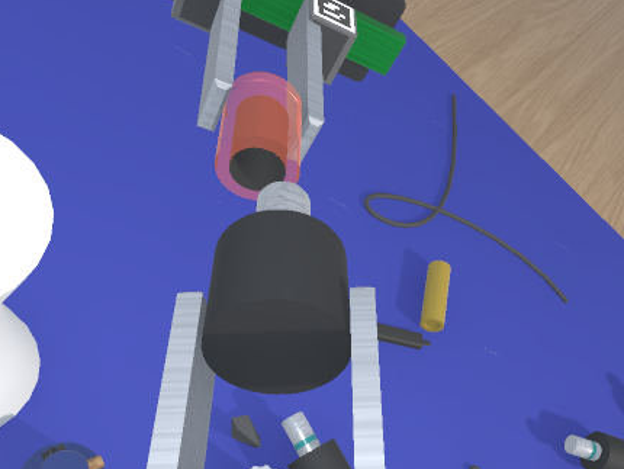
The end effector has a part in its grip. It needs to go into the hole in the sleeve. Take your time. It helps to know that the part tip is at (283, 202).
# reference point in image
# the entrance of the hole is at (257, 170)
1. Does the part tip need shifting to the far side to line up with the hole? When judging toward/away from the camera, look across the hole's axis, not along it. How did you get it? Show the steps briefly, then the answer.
Tip at (283, 202), hole at (257, 170)
Gap along the axis ≈ 14.8 mm
Pushed straight in, it lands at (286, 161)
Its miss has a component of 11.8 px to the near side
Scale that way ≈ 2.97 px/mm
Offset = 11.8 / 2.97 = 4.0 mm
So: yes

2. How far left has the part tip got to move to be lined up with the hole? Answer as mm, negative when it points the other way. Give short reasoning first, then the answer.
Tip at (283, 202), hole at (257, 170)
Gap along the axis ≈ 14.8 mm
Pushed straight in, it lands at (286, 161)
Its miss has a component of 27.8 px right
Scale that way ≈ 3.9 px/mm
Offset = 27.8 / 3.9 = 7.1 mm
So: 7.1

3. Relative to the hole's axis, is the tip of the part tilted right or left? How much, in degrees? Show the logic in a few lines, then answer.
Tip at (283, 202)
30 mm back along its center line: (280, 288)
If it were straight, that would be at (278, 300)
The difference has a component of 0.8 px right
At about 4.7 px/mm, that's 0.8 / 4.7 = 0.2 mm
Its rear end leans asin(0.2 / 30) = 0° that way
So: 0°

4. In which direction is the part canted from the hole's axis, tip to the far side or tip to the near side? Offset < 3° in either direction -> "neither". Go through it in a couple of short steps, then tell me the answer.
If it were straight, the part would be seen about 44° from end-on
It's seen about 37° from end-on
Its rear end leans 44 - 37 = 7° to the near side, so its tip points to the far side
So: far side

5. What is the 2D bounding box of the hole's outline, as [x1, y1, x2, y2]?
[229, 147, 285, 191]

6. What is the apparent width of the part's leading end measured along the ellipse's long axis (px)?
50

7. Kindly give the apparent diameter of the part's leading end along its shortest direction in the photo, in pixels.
40

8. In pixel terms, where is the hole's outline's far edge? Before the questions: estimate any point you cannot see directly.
(256, 190)

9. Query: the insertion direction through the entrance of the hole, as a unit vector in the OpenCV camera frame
[-0.04, -0.82, 0.57]

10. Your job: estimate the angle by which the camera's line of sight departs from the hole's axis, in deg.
42

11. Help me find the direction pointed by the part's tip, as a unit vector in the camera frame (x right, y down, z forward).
[-0.07, -0.74, 0.67]

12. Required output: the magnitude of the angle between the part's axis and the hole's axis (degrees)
7
